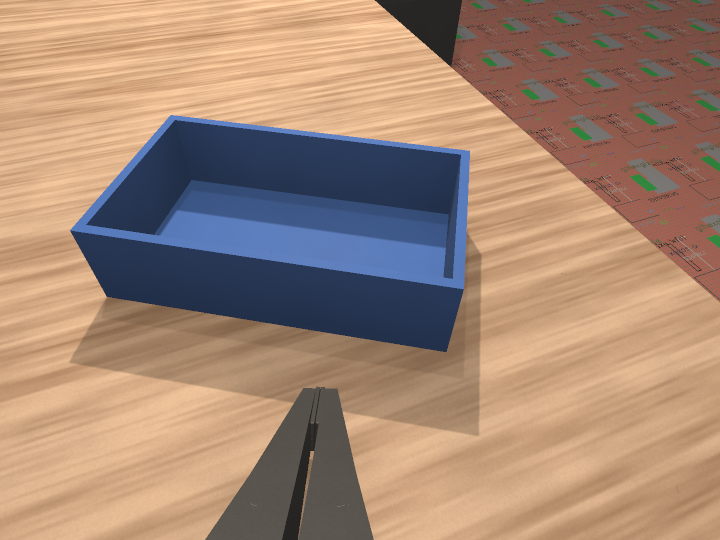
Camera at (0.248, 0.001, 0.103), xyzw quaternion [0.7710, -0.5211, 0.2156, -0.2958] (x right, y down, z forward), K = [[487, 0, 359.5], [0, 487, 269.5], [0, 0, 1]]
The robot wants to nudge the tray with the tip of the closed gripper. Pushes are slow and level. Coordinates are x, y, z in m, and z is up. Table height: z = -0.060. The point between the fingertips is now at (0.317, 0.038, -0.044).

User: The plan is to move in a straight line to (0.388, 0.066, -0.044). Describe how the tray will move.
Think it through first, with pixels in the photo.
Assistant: The push goes from (320, 399) to (328, 240).
In the photo, it goes mostly up.
The center of mass is at (295, 230).
The push's line passes right of the center of mass.
Pushing up, right of the center of mass, turns it counterclockwise.
Answer: It slides, and turns counterclockwise by about 15° (seen from above).
